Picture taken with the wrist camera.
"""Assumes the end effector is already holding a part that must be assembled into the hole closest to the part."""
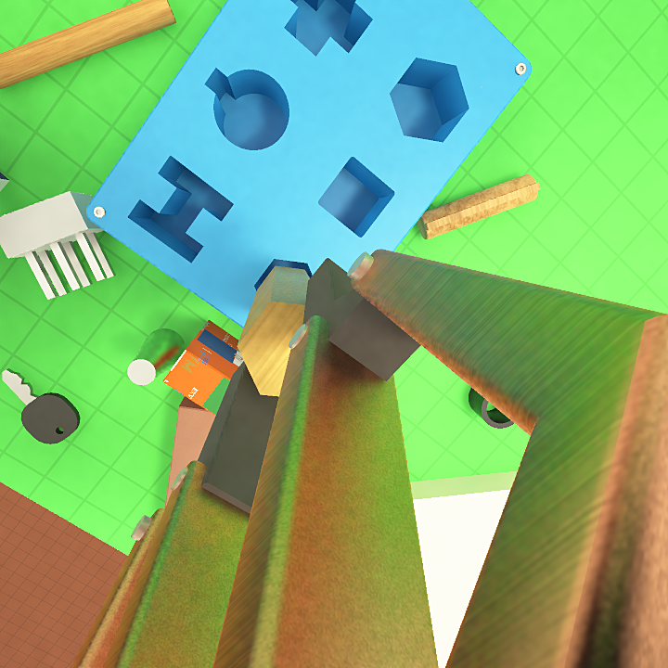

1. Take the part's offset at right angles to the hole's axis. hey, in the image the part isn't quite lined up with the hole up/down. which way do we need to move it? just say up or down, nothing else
up

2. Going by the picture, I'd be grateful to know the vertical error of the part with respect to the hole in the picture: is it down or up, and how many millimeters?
Down, 1.3 mm

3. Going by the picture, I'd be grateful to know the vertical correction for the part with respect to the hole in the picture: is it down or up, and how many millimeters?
Up, 1.3 mm
